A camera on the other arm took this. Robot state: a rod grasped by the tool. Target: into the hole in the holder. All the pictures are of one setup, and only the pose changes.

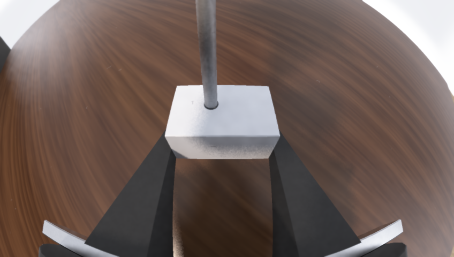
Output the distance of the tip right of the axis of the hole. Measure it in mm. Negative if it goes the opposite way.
0.0
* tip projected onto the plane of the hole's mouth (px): (211, 104)

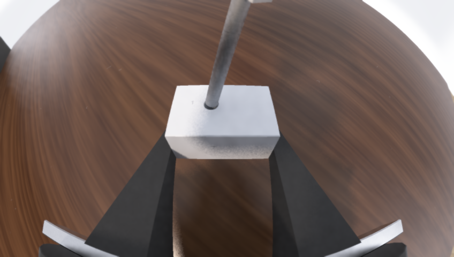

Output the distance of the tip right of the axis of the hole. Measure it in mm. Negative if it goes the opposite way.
+0.1
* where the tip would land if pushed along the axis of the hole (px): (211, 104)

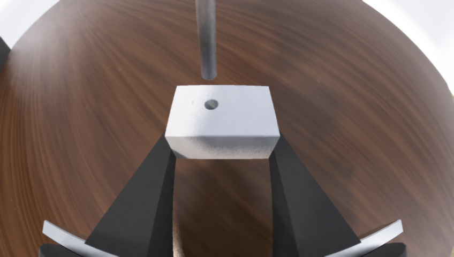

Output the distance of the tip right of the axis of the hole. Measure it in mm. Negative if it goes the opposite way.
0.0
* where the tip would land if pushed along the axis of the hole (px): (211, 103)

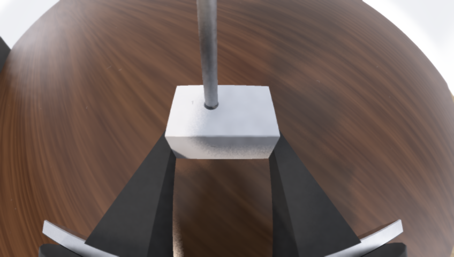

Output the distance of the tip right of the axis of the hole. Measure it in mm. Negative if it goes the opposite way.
+0.1
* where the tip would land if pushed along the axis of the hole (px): (211, 104)

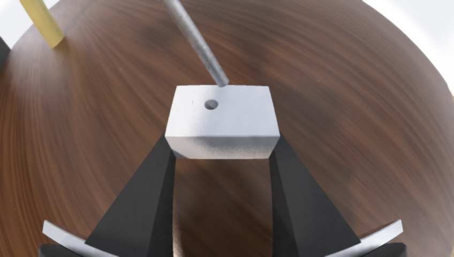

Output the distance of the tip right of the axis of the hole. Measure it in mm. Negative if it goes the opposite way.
+4.4
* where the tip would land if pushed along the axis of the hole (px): (223, 91)

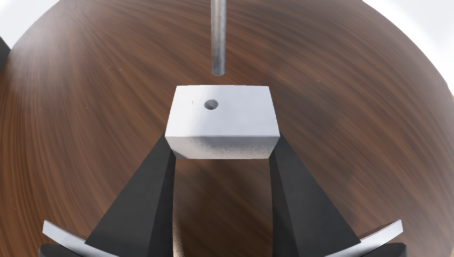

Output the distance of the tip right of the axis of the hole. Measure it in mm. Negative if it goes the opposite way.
+2.7
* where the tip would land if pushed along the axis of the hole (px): (218, 92)

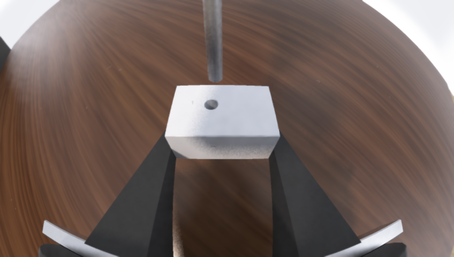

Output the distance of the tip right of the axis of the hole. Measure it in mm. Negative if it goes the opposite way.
+1.7
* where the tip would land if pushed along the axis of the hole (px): (216, 101)

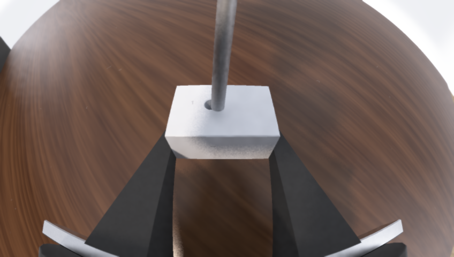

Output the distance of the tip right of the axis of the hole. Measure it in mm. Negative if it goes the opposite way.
+1.9
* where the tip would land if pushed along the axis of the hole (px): (217, 111)
